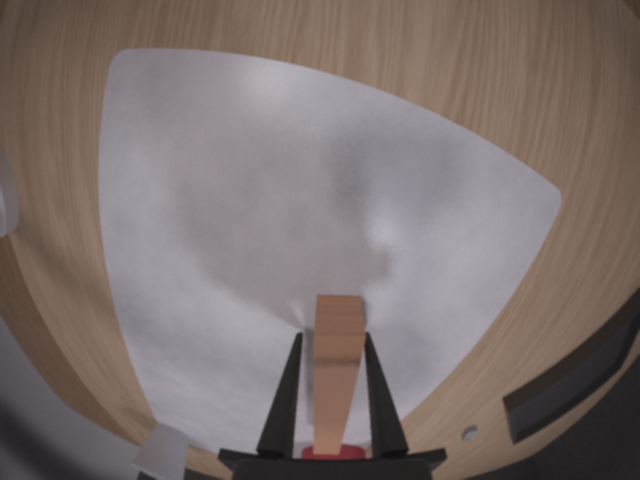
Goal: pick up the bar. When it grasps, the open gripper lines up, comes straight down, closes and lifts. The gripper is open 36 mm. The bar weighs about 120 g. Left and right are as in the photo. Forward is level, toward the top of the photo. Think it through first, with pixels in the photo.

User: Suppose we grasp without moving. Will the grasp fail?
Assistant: Open fingertips: (303, 335) and (362, 334)
Their height above the table: 6 mm
Way in: clear.
The fingers overlap it by 26 mm from their tips.
Width at the pads: 24 mm
Once gripped, the pads press on it head-on.
Weight: about 120 g
Center of mass: (330, 399), 61 mm horizontally from the middle of where it's gripped
The pads can hold that.
Answer: No.
